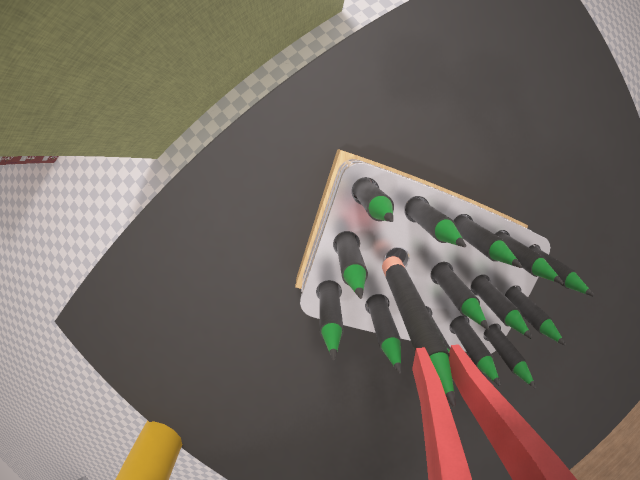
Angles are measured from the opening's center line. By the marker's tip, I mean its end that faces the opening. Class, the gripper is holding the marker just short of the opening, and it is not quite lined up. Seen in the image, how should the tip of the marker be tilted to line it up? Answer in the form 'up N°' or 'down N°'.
down 6°
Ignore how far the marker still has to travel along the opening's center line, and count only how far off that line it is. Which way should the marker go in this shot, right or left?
It should go right.
